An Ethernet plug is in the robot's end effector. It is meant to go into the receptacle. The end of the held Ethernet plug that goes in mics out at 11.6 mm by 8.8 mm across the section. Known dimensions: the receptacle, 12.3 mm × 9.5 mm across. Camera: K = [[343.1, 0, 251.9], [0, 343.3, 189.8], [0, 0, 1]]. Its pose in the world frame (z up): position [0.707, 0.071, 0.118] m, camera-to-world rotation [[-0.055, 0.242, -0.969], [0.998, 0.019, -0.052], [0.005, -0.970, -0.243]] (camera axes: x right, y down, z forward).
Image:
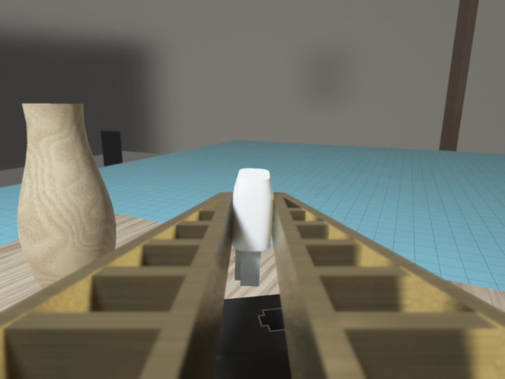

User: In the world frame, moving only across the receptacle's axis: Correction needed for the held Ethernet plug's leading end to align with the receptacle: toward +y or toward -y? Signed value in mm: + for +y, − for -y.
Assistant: 10.0
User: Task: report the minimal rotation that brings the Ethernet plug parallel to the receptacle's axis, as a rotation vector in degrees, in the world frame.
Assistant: [2, -5, 0]
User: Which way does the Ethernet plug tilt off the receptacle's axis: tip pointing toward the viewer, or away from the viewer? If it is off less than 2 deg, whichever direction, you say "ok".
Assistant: Away
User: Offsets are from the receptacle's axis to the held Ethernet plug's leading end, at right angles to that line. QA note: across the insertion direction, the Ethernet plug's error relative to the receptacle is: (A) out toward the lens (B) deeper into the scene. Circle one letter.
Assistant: B
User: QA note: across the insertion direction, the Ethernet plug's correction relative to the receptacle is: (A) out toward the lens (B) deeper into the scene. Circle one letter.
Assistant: A
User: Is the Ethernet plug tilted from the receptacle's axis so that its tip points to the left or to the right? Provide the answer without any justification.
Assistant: Left
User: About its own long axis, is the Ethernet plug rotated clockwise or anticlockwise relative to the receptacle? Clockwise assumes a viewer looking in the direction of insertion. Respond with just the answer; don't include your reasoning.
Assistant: Clockwise
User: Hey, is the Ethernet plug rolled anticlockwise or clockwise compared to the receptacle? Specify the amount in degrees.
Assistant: Clockwise, 10 deg
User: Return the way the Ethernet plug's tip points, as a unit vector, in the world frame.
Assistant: [-0.08, -0.04, -1.00]
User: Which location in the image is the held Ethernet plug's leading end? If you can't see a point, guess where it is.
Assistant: x=249, y=277
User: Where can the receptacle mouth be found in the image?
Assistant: x=276, y=319
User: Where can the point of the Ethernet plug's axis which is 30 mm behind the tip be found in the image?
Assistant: x=253, y=201
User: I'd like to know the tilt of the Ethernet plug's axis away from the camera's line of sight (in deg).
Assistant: 57 deg
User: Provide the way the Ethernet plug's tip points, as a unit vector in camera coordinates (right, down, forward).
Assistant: [-0.04, 0.94, 0.33]
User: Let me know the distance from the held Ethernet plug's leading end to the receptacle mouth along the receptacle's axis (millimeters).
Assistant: 13.7 mm
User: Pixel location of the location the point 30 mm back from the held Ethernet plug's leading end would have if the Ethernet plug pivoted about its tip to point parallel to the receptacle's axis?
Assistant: x=250, y=198
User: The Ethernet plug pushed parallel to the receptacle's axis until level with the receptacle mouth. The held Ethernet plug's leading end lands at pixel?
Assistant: x=249, y=310
